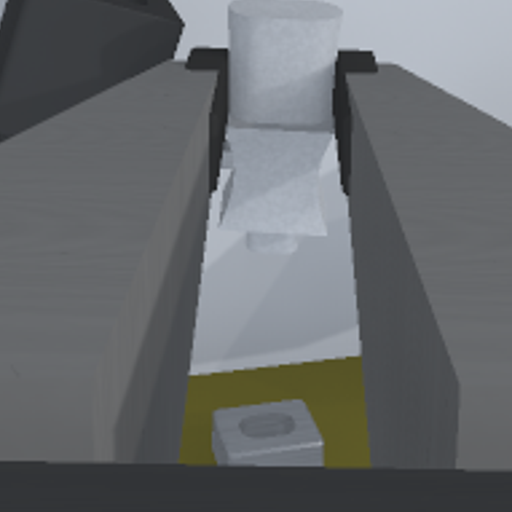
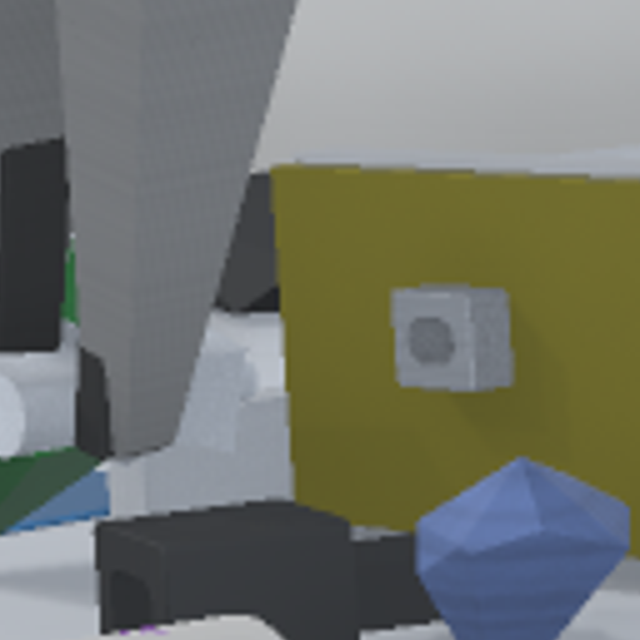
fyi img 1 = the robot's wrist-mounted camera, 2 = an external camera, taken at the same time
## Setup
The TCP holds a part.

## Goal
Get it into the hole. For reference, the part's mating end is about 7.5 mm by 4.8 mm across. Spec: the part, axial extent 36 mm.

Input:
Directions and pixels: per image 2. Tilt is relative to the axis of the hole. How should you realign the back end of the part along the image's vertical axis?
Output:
Tilt it down
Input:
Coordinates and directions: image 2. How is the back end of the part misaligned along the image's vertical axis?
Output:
Tilted up
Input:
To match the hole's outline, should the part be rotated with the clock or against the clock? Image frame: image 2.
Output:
against
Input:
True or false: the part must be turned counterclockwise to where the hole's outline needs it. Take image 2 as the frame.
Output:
True
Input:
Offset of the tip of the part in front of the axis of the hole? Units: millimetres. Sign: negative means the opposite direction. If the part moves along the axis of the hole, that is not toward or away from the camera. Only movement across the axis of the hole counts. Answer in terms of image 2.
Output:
0.3
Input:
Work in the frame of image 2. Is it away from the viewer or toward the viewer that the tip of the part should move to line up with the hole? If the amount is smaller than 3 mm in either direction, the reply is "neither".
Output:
neither
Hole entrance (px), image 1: (267, 425)
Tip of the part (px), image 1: (271, 245)
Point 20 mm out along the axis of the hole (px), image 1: (271, 306)
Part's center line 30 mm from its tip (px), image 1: (283, 49)
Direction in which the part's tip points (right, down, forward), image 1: [-0.06, 0.95, 0.30]
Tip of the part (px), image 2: (239, 375)
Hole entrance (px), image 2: (430, 341)
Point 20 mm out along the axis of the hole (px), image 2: (302, 363)
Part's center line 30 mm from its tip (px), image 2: (28, 402)
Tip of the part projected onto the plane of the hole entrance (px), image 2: (432, 342)
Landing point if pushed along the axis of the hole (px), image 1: (265, 425)
